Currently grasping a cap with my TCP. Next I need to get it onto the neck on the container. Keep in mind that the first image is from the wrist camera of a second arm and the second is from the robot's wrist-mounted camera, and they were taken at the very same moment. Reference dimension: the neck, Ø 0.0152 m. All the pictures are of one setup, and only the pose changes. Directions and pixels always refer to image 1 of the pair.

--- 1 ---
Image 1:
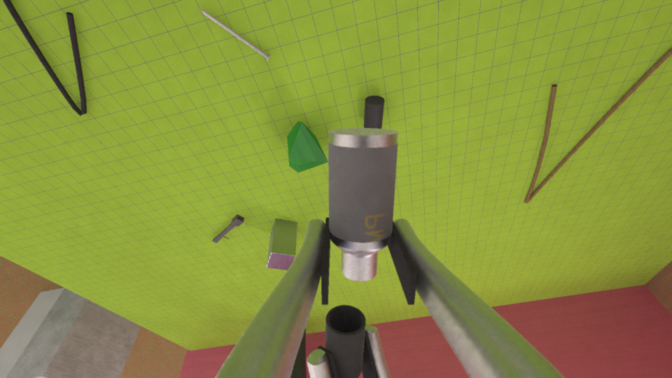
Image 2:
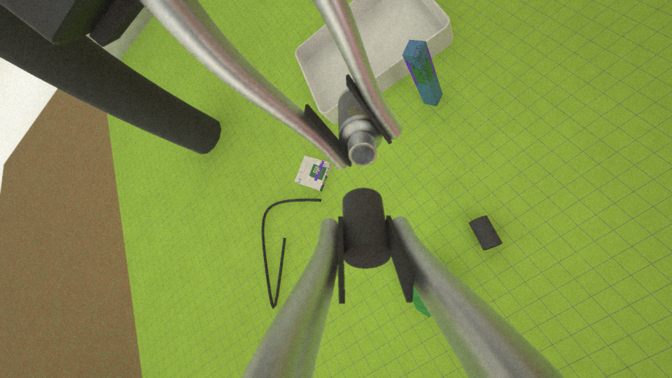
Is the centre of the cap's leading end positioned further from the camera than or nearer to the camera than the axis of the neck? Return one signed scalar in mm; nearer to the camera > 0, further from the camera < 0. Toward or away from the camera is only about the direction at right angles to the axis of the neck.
-3.4
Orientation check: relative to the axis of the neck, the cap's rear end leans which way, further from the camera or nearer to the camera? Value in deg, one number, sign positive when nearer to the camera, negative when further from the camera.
-2
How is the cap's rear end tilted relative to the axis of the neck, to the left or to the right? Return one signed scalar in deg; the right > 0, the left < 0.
-2
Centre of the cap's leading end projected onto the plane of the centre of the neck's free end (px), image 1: [346, 266]

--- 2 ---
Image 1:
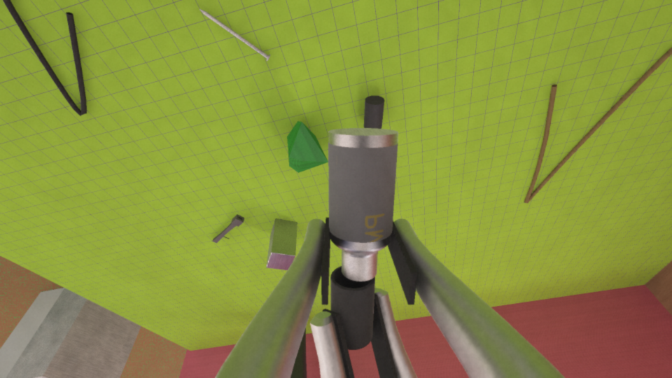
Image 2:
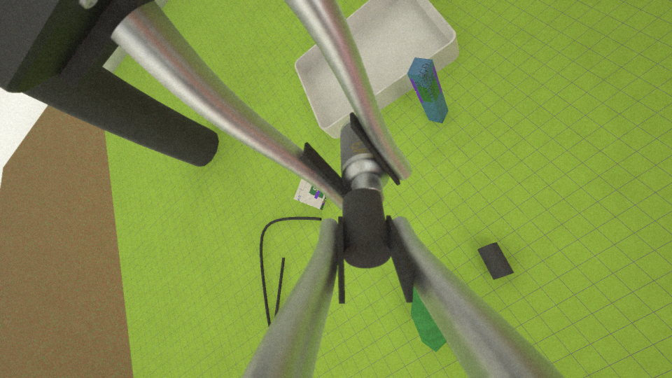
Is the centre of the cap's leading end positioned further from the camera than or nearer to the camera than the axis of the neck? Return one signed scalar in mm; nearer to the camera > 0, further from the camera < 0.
1.9
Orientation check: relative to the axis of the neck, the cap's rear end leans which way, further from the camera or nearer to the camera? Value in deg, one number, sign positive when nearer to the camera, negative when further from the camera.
0
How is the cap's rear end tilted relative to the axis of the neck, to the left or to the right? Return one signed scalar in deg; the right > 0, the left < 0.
0
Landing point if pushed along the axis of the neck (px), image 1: [352, 273]

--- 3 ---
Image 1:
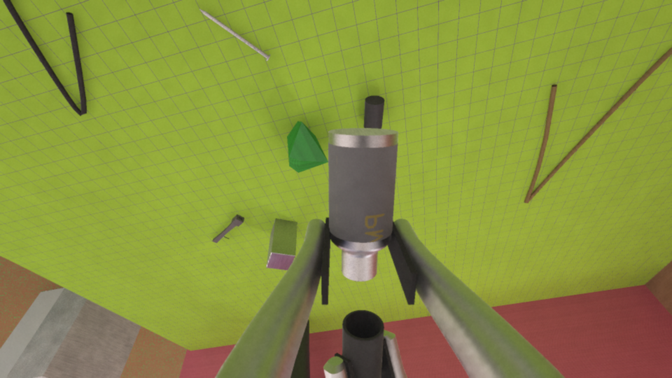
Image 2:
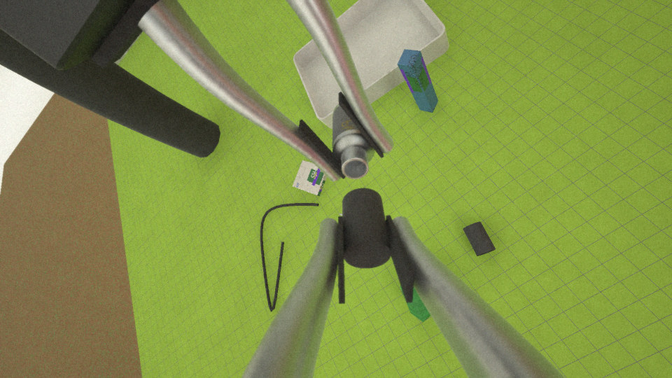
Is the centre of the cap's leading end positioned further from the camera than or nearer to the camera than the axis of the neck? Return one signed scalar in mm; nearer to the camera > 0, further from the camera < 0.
0.4
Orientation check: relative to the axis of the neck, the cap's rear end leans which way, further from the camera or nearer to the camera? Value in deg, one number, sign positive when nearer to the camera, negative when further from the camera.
0
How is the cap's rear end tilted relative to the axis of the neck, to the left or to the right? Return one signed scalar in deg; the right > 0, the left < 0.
0
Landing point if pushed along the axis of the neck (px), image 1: [364, 272]
